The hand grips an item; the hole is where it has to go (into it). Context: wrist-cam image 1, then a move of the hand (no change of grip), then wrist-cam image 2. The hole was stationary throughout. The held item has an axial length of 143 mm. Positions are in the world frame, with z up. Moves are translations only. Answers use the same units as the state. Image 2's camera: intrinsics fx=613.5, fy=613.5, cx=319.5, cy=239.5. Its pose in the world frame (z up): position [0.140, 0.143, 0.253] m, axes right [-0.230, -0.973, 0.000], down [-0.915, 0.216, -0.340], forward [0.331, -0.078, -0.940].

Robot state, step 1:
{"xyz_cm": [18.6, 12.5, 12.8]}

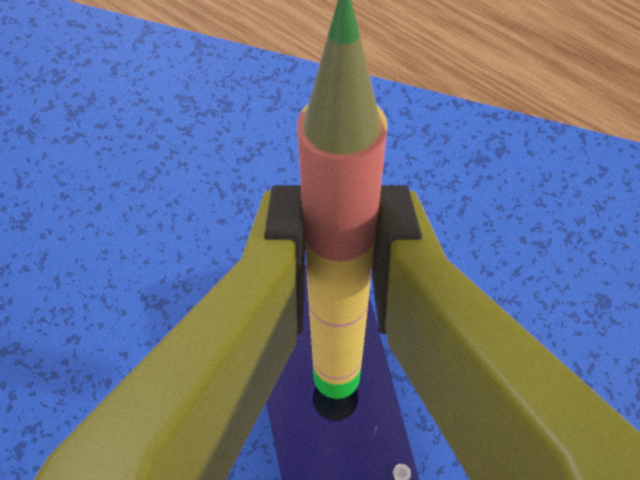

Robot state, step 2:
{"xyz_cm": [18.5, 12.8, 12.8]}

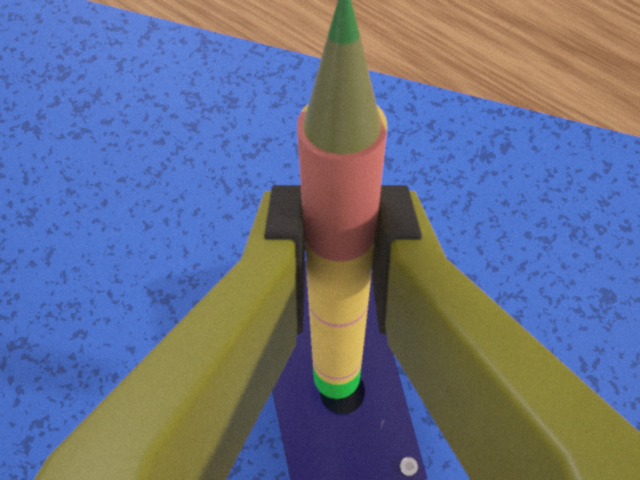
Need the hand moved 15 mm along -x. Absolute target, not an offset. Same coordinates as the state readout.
[17.0, 12.8, 12.8]
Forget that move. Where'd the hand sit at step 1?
[18.6, 12.5, 12.8]
